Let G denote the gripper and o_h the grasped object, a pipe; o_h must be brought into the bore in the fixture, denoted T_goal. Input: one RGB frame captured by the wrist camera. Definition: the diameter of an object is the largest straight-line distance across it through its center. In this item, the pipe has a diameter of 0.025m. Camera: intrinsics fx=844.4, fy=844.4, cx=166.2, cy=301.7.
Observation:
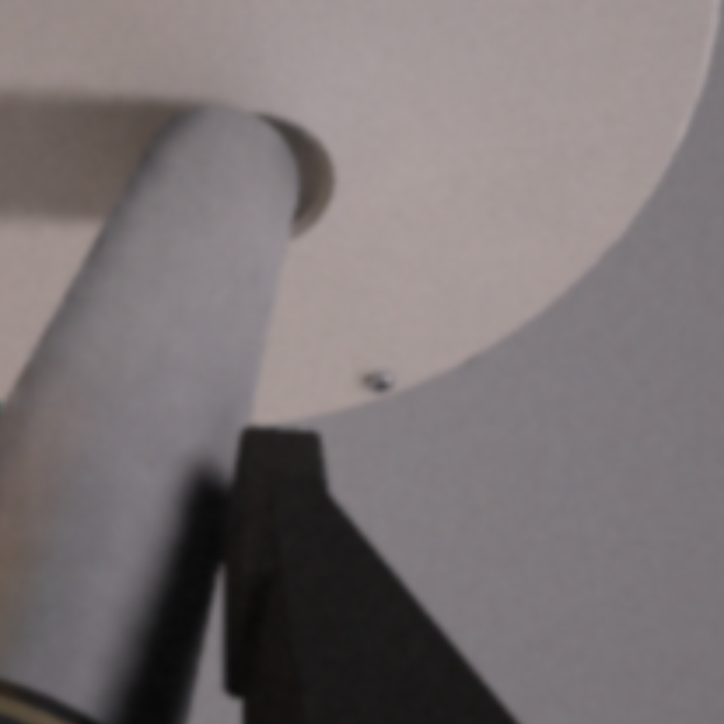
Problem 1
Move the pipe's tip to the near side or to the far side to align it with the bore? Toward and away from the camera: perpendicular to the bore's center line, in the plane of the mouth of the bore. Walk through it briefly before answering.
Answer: Tip at [219, 181], bore at [241, 188]
Gap along the axis ≈ 4.0 mm
Pushed straight in, it lands at [218, 164]
Its miss has a component of 24.9 px to the near side
Scale that way ≈ 4.73 px/mm
Offset = 24.9 / 4.73 = 5.3 mm
=> Far side
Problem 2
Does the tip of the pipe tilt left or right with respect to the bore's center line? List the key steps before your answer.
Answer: Tip at [219, 181]
50 mm back along its center line: [142, 387]
If it were straight, that would be at [226, 457]
The difference has a component of 77.2 px left
At about 8.7 px/mm, that's 77.2 / 8.7 = 8.9 mm
Its tail end leans asin(8.9 / 50) = 10° that way, so its tip points right
=> Right
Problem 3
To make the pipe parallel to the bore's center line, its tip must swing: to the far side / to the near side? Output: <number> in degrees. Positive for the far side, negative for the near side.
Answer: -14
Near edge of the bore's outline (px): [239, 121]
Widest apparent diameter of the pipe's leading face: 158 px
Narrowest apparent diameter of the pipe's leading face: 139 px
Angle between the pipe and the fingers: 10°
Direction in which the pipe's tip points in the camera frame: [0.22, -0.57, 0.79]
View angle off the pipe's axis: 29°
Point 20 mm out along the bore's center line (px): [245, 276]
